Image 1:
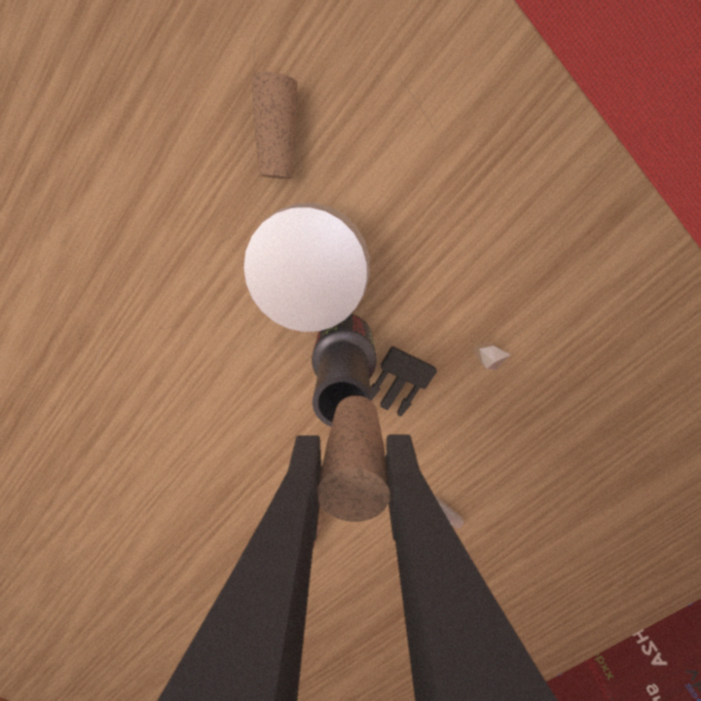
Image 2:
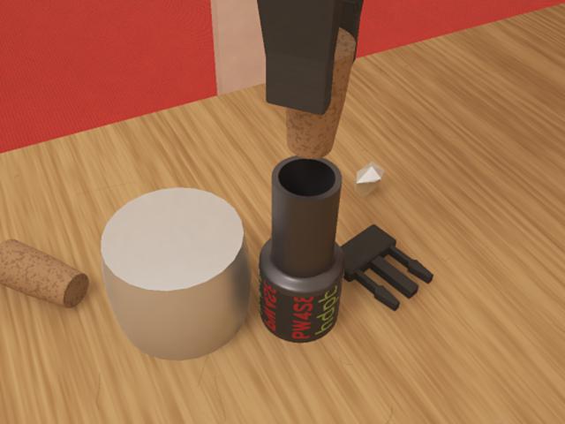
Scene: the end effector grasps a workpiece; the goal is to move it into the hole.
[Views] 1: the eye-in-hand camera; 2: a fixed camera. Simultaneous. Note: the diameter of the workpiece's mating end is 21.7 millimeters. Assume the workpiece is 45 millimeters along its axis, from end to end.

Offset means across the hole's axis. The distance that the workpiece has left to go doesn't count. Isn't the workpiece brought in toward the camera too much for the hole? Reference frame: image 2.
No
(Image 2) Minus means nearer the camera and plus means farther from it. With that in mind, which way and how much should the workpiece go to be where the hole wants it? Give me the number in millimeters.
-7 mm
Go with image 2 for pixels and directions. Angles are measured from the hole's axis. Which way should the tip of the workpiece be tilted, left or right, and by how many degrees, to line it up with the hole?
Right, 2 degrees
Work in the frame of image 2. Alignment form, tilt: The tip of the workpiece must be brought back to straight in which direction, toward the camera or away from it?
The tip must be brought back 3° toward the camera.
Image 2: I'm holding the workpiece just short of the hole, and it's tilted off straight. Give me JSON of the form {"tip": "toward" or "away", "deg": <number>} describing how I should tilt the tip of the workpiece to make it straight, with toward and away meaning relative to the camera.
{"tip": "toward", "deg": 3}
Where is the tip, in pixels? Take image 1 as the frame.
x=356, y=413
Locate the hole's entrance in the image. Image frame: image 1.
x=342, y=403
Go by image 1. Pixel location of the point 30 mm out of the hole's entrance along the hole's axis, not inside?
x=340, y=443
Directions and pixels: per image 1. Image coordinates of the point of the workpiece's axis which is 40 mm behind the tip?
x=353, y=484
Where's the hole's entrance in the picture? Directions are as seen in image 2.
x=306, y=176
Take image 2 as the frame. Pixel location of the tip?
x=309, y=143
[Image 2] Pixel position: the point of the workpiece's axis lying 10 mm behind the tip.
x=312, y=123
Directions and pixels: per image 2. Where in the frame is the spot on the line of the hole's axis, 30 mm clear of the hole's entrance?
x=310, y=113
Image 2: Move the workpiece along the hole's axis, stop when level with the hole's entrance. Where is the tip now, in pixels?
x=308, y=165
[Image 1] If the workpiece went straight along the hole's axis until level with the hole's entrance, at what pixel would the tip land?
x=356, y=400
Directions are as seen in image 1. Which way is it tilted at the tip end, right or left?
right
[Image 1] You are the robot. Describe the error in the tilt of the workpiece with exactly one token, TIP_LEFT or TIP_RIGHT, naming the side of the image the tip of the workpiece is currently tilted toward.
TIP_RIGHT
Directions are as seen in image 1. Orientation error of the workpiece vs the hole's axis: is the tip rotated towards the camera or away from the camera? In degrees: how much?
towards, 3°
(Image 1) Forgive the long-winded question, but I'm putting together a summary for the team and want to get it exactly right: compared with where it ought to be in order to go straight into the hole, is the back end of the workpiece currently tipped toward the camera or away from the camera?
Away
